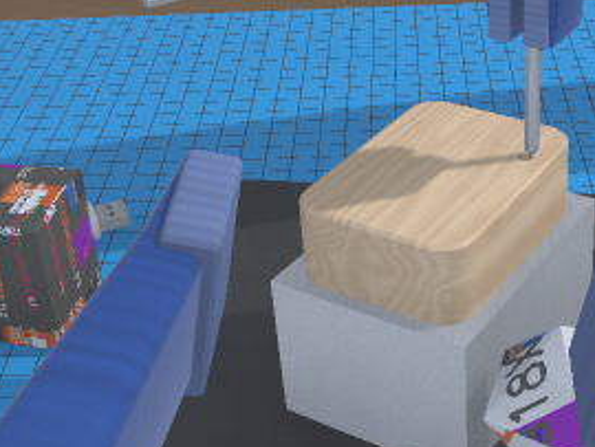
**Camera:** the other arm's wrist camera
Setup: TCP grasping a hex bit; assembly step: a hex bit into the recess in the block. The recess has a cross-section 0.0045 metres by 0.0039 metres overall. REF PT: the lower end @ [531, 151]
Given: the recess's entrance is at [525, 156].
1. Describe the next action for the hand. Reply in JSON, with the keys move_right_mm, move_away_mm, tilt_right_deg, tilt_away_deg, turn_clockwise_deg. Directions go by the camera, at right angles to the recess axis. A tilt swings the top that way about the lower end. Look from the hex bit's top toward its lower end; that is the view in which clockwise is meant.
{"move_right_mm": -1.8, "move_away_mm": -1.2, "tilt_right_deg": 0, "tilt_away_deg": 0, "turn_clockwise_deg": 0}

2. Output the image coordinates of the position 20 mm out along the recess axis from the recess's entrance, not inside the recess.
[526, 92]

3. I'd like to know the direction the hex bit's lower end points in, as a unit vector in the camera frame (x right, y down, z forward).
[0.02, 0.92, 0.39]

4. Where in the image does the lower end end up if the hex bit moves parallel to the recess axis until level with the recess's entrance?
[531, 154]

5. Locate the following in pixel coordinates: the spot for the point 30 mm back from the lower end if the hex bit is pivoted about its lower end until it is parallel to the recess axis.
[532, 53]
